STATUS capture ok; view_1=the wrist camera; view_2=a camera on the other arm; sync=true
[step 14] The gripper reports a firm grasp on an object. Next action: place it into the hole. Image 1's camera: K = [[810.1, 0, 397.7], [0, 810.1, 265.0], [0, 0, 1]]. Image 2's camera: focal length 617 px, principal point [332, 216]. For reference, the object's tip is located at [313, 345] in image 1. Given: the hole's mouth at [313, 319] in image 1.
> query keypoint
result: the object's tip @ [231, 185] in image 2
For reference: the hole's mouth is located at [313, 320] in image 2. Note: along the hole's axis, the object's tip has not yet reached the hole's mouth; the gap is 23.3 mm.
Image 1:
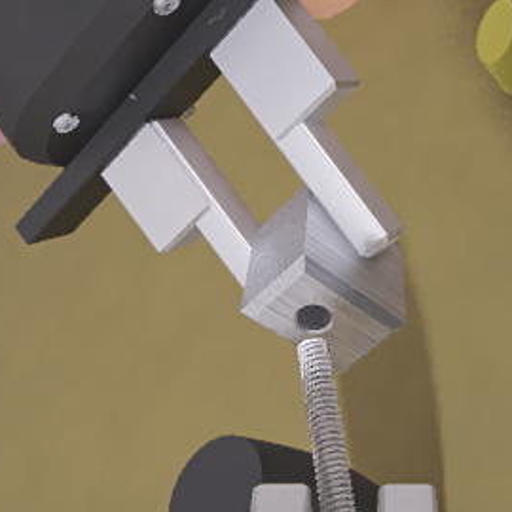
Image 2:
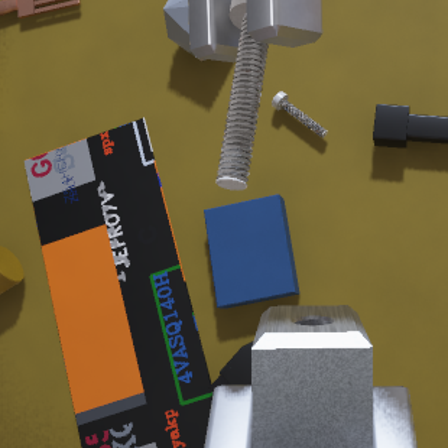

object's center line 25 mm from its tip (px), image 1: [336, 503]
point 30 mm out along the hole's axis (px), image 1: [305, 445]
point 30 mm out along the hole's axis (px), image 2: [312, 145]
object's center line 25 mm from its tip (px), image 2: [253, 43]
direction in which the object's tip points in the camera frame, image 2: [-0.10, 0.95, -0.28]
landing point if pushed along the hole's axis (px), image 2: [232, 334]
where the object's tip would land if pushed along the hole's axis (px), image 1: [318, 253]

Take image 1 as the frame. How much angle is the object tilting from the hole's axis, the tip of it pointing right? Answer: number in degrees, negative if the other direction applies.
-10.7

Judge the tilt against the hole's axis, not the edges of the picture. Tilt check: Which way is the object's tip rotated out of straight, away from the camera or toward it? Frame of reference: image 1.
The tip is rotated 17.5° toward the camera.

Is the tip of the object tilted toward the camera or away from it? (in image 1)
toward

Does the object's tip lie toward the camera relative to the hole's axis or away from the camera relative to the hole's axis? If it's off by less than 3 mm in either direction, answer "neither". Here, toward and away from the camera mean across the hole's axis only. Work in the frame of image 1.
toward

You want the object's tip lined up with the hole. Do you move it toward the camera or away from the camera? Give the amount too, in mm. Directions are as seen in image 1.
away, 15.8 mm

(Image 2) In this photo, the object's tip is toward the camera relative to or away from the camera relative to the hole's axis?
toward

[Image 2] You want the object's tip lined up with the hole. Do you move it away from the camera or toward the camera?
away
